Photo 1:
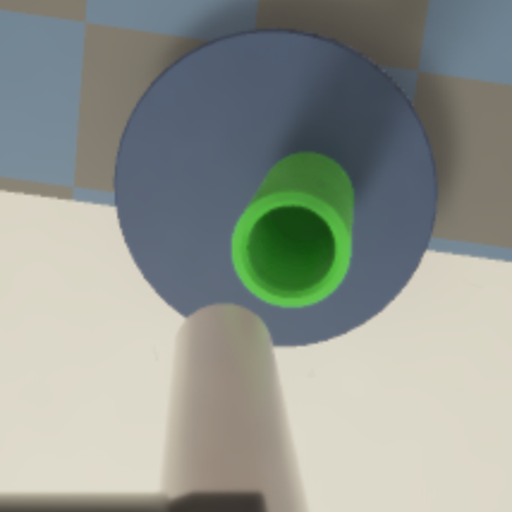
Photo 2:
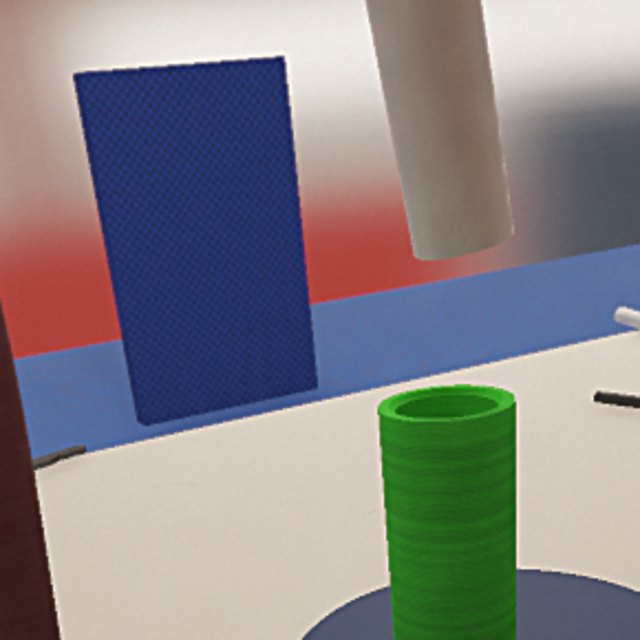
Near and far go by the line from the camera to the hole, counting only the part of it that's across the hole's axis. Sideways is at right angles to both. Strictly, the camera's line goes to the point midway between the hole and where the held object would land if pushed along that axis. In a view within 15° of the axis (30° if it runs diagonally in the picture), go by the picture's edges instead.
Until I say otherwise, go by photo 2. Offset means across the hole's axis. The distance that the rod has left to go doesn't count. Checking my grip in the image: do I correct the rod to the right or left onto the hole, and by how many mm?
Left, 4.3 mm

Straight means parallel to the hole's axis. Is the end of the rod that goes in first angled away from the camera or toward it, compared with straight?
away

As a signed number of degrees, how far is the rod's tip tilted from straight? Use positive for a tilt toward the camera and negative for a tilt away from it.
-6°

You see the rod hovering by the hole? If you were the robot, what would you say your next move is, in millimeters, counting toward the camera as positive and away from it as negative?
+17.1 mm

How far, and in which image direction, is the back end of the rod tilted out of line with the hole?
8° to the left

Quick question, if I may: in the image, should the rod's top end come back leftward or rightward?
It should come back 8° rightward.
